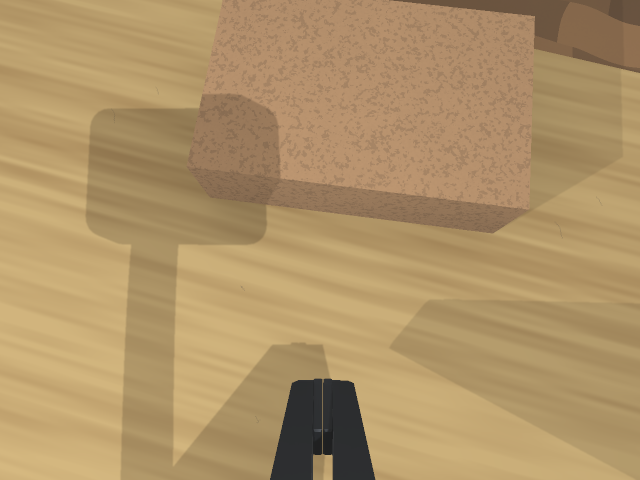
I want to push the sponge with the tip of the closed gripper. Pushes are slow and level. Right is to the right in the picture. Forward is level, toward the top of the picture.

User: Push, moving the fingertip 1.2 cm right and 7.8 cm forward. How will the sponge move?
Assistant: It slides along with almost no turn.

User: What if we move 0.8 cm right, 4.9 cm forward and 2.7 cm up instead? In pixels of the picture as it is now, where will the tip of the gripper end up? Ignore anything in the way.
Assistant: [355, 188]

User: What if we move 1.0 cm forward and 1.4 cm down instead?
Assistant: [322, 353]

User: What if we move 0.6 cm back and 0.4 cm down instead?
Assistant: [323, 411]
